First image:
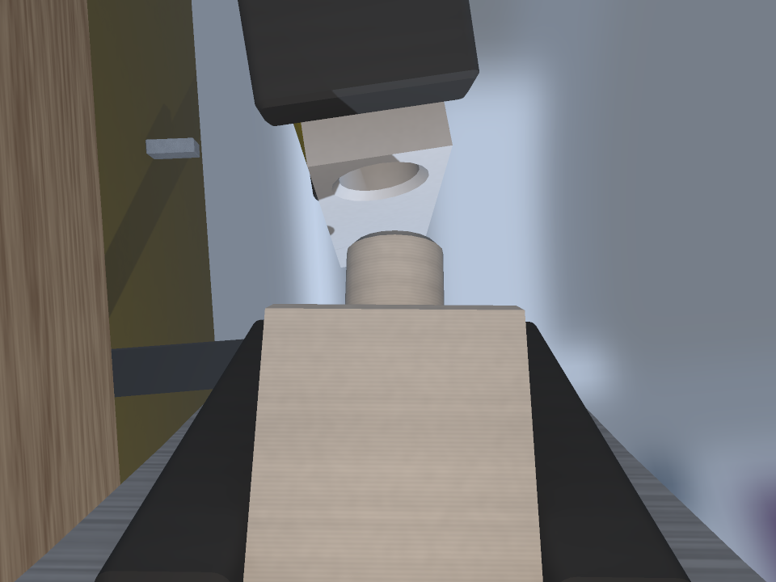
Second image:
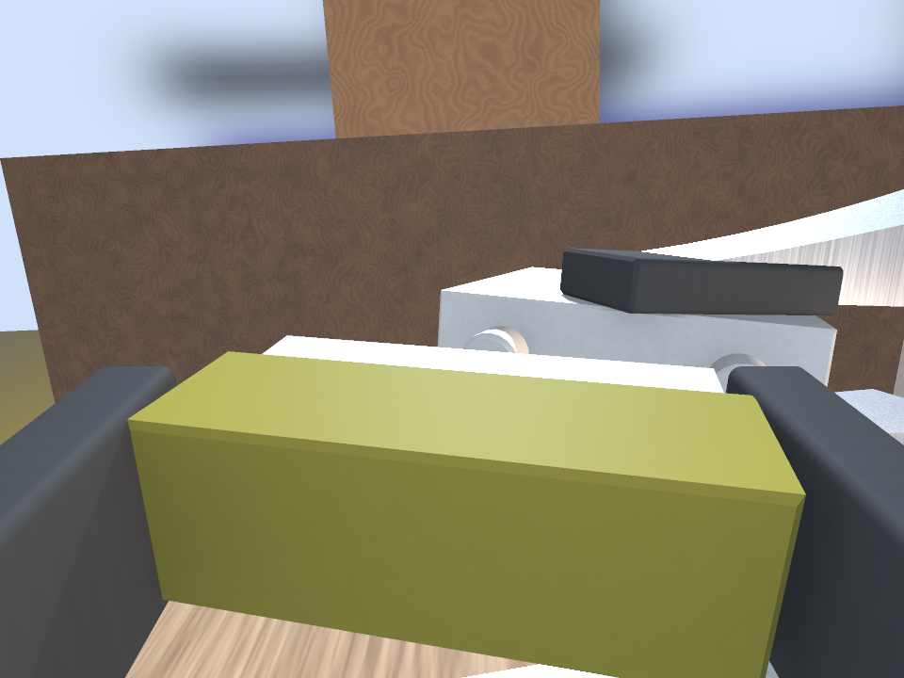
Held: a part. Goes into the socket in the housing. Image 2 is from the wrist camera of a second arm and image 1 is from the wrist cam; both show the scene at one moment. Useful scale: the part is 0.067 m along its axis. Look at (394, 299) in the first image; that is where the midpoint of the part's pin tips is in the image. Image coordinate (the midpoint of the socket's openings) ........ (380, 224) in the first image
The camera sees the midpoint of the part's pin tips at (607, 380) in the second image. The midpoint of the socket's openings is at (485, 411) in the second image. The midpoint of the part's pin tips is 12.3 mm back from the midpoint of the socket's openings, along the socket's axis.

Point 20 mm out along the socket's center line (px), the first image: (405, 374)
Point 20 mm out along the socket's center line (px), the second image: (509, 346)
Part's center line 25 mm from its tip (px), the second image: (624, 344)
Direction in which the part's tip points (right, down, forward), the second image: [-0.33, 0.16, -0.93]
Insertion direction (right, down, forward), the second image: [-0.21, 0.34, -0.92]
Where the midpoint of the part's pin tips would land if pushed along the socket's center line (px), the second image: (608, 427)
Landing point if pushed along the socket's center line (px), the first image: (376, 191)
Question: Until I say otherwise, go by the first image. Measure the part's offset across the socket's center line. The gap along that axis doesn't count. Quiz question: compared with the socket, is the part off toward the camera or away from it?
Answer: Toward it
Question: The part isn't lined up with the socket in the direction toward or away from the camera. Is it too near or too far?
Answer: Too near
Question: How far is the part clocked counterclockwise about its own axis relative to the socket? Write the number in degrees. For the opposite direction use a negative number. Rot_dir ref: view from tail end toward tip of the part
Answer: 1
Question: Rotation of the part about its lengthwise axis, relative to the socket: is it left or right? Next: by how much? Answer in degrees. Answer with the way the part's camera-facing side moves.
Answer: Left, 1 degree
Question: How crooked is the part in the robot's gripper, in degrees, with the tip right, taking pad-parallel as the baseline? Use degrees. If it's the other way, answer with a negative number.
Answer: 0
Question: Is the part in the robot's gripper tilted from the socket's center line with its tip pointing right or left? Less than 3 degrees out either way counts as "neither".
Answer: Right
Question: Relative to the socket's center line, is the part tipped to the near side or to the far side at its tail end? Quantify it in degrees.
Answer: Near side, 8 degrees
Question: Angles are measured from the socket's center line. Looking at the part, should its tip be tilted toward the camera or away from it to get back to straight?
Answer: toward
